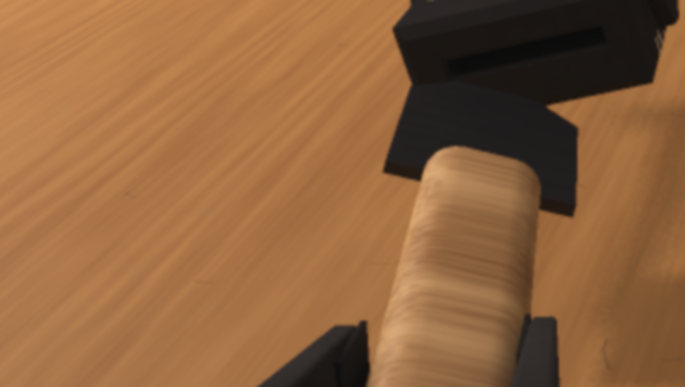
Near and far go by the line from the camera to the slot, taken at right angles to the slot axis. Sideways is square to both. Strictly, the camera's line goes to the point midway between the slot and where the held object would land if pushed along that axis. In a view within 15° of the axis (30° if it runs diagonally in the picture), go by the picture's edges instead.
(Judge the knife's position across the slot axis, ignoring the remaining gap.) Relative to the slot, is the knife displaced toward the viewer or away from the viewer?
Away from the viewer
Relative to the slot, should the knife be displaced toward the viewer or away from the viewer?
Toward the viewer
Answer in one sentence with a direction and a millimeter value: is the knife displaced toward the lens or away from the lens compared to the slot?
It is displaced 4 mm away from the lens.
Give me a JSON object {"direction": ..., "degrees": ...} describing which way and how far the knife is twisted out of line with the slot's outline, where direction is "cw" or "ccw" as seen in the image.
{"direction": "cw", "degrees": 31}
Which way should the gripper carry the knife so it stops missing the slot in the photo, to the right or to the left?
It should carry it to the right.
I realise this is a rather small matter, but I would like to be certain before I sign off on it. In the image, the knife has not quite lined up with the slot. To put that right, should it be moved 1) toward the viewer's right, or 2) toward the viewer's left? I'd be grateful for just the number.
1
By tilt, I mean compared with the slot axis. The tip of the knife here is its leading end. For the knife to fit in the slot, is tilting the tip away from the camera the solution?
No
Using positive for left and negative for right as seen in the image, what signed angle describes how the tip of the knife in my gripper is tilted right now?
7°
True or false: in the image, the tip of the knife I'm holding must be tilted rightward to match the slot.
True
